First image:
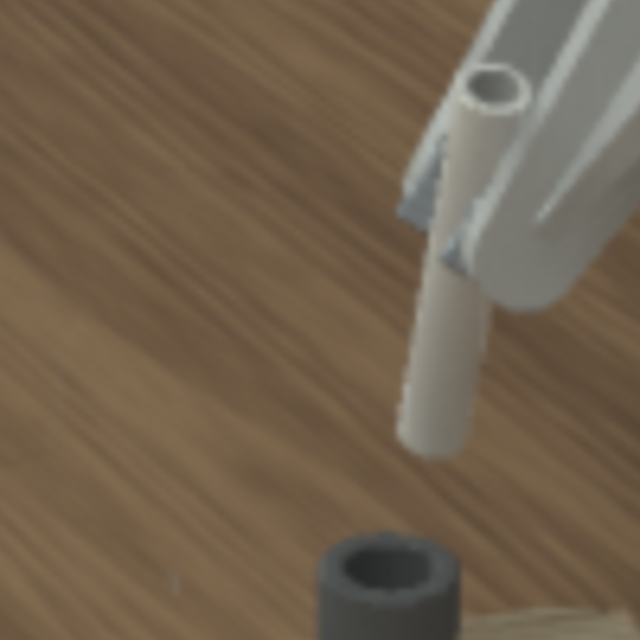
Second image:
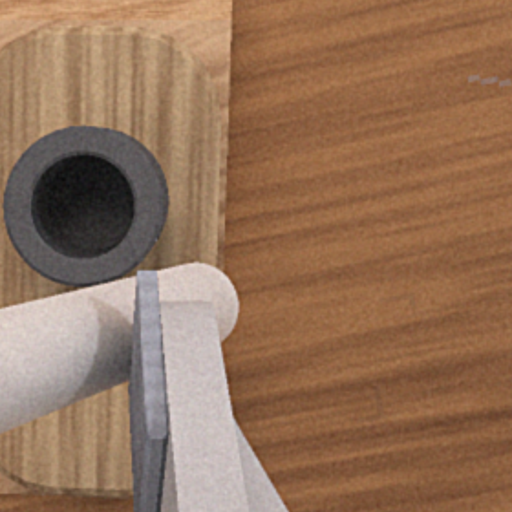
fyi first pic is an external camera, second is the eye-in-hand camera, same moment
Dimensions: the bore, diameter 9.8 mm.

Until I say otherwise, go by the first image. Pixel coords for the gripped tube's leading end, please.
(432, 432)
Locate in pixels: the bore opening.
(389, 565)
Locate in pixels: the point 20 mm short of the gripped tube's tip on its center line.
(456, 299)
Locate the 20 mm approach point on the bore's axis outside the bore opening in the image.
(392, 399)
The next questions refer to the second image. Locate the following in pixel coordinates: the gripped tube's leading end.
(196, 306)
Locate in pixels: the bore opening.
(82, 207)
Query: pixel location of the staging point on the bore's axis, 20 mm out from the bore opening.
(59, 217)
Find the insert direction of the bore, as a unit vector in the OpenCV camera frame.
[0.14, -0.15, 0.98]
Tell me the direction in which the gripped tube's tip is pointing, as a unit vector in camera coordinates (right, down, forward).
[0.44, -0.14, 0.89]
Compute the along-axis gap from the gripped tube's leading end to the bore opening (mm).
9.3
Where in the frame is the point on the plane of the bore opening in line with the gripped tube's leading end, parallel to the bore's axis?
(198, 295)
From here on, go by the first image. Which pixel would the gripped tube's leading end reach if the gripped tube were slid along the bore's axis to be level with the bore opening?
(430, 507)
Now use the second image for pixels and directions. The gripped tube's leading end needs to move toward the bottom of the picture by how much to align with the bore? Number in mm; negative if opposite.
-8.1
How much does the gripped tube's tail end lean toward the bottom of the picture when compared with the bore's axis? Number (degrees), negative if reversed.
0
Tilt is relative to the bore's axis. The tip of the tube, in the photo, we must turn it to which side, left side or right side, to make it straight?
left
